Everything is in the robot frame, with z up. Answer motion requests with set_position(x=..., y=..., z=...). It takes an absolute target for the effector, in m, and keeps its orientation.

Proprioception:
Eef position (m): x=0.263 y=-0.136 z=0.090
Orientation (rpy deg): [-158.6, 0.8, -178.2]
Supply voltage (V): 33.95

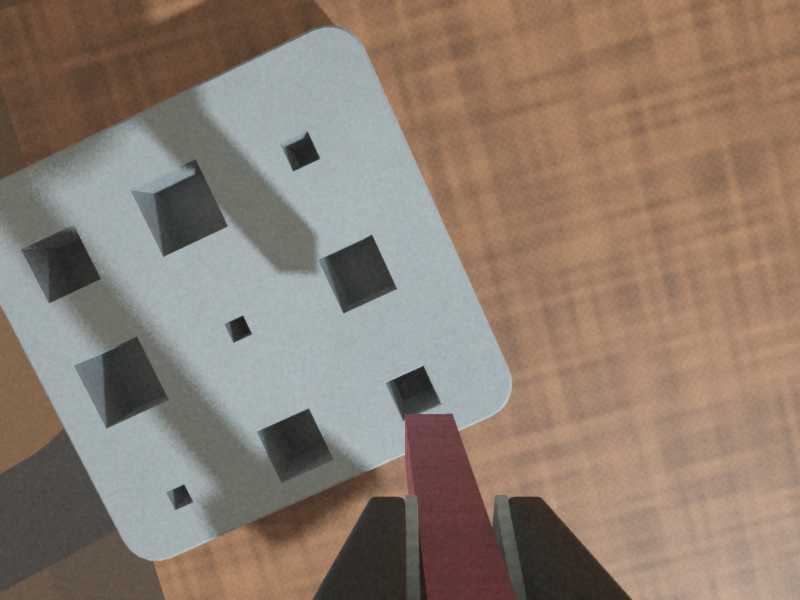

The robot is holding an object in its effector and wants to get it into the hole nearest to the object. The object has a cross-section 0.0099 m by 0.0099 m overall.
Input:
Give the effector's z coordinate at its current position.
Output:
0.090 m
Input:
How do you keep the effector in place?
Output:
set_position(x=0.263, y=-0.136, z=0.090)
